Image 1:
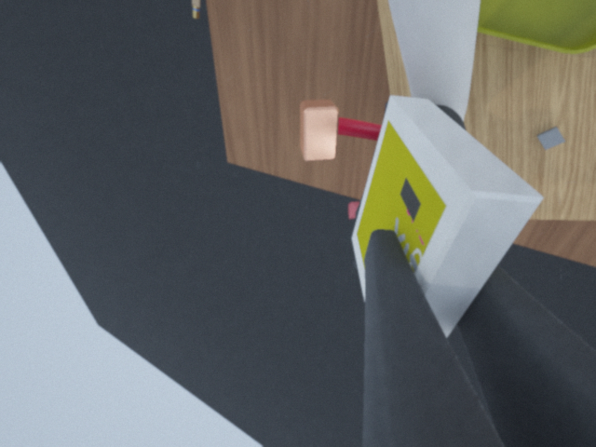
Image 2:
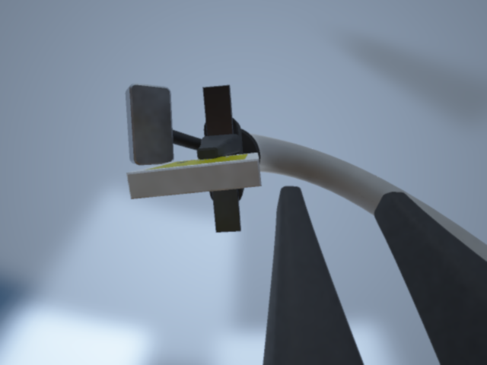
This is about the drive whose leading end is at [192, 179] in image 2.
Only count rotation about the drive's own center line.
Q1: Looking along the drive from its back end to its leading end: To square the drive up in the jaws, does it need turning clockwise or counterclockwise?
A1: Counterclockwise
